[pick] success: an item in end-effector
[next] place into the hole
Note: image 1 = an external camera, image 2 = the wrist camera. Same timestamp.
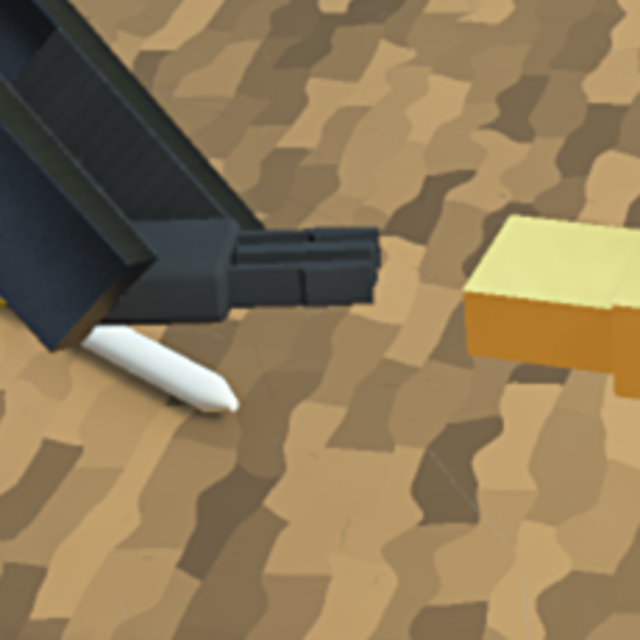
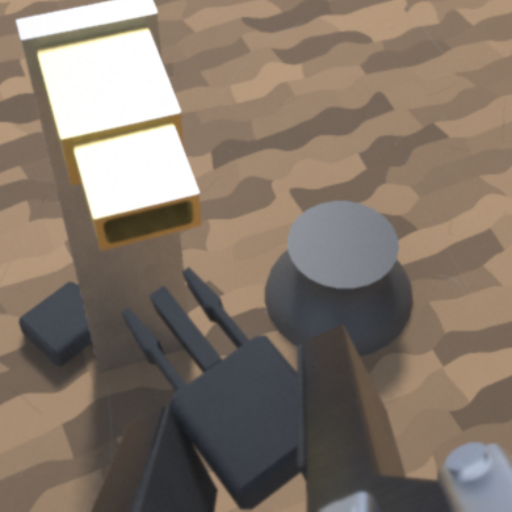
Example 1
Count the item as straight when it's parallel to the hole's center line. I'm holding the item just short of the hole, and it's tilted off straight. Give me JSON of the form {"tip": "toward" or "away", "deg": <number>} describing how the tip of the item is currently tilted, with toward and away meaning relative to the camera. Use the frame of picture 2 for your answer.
{"tip": "toward", "deg": 2.0}
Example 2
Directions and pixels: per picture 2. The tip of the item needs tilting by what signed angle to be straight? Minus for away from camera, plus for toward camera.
-2.0°
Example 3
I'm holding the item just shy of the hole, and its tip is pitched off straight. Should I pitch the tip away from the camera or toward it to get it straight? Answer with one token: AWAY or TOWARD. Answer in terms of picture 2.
AWAY
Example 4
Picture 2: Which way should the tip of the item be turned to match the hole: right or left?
Right
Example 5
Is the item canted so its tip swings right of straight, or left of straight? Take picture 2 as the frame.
Left
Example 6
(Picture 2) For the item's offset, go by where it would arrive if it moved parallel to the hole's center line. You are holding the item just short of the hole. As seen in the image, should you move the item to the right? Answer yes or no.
Yes
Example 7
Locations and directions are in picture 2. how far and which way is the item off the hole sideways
3 mm left
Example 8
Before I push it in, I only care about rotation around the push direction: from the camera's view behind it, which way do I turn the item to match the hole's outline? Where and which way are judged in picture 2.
Clockwise
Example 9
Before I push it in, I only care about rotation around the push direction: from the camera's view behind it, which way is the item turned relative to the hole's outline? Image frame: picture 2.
Counterclockwise
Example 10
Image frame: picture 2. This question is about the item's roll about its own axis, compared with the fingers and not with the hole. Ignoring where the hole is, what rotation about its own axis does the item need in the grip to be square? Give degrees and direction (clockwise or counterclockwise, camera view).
14.4° counterclockwise
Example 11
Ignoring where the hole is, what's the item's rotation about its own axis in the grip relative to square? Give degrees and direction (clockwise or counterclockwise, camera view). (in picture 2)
14.4° clockwise
